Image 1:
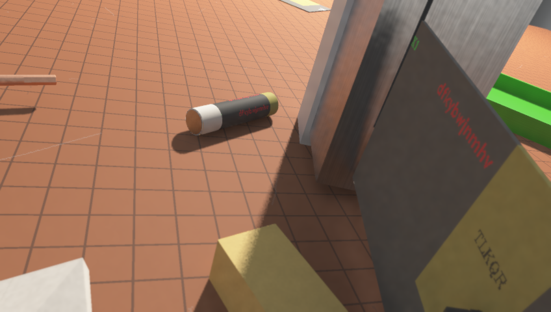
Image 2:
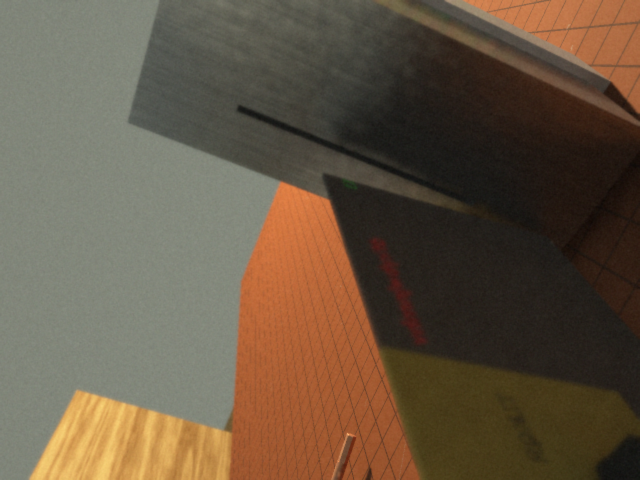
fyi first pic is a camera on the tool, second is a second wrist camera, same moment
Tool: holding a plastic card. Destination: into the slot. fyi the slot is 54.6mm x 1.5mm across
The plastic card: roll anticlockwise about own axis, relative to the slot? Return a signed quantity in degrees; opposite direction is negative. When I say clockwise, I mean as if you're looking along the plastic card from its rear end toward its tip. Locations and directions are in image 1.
3

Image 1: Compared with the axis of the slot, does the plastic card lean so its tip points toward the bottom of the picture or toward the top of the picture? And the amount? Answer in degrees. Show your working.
Tip at (383, 110)
50 mm back along its center line: (439, 251)
If it were straight, that would be at (442, 225)
The difference has a component of 28.1 px toward the bottom of the picture
At about 4.02 px/mm, that's 28.1 / 4.02 = 7.0 mm
Its rear end leans asin(7.0 / 50) = 8° that way, so its tip points toward the top of the picture
Answer: Up, 8°

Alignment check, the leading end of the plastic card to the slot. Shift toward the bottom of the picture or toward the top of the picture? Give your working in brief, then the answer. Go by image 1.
Tip at (383, 110), slot at (411, 43)
Gap along the axis ≈ 4.9 mm
Pushed straight in, it lands at (379, 103)
Its miss has a component of 60.4 px toward the bottom of the picture
Scale that way ≈ 3.35 px/mm
Offset = 60.4 / 3.35 = 18.0 mm
Answer: Up
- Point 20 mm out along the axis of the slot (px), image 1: (435, 68)
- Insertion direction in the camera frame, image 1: [0.00, -0.54, 0.84]
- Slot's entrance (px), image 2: (361, 158)
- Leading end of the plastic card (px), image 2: (441, 208)
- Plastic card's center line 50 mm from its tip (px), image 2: (556, 382)
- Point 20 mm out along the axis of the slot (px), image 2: (368, 204)
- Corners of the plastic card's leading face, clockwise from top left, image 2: (329, 174), (541, 234), (539, 238), (328, 178)
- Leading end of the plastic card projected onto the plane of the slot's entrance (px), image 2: (437, 197)
